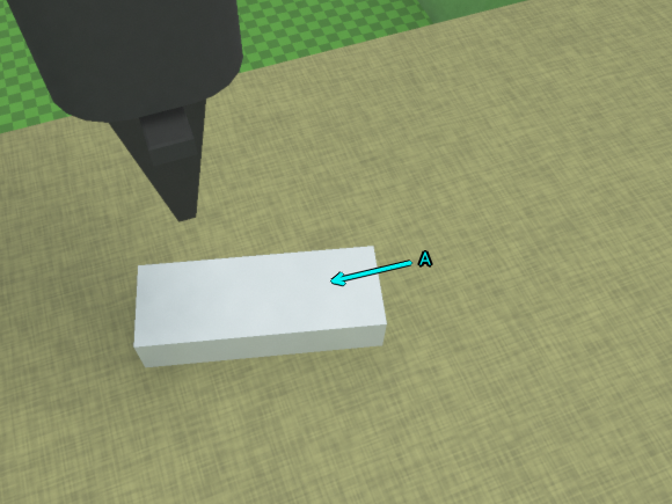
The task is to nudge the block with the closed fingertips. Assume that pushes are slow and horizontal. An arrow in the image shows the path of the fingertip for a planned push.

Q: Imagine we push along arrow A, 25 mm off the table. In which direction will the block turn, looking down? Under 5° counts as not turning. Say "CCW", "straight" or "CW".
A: straight
